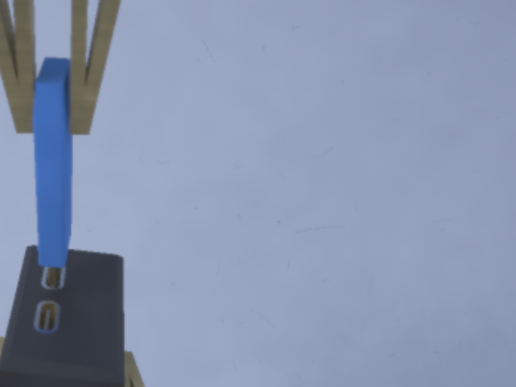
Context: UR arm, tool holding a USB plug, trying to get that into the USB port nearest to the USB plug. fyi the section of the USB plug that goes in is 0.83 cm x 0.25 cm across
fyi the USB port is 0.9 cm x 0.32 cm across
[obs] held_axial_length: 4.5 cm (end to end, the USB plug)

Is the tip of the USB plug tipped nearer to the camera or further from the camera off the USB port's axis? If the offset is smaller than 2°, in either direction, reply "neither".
Further
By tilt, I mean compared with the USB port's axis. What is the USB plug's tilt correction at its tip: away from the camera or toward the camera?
The tip needs 8.5° toward the camera.
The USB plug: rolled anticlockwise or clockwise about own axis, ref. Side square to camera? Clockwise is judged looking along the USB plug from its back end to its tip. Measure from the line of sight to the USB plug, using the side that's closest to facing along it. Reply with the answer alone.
Clockwise
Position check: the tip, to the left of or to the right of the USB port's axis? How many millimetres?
Right, 0.4 mm
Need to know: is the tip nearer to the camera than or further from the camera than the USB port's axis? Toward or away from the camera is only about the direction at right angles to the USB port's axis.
Nearer
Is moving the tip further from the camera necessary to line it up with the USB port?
Yes
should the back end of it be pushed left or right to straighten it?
right
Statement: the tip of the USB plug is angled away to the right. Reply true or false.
true
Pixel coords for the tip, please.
(55, 273)
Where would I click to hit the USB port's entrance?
(53, 276)
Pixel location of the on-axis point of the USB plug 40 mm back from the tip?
(53, 101)
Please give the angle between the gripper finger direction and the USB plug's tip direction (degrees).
0.0°
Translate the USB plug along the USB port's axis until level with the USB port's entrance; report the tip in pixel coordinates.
(55, 281)
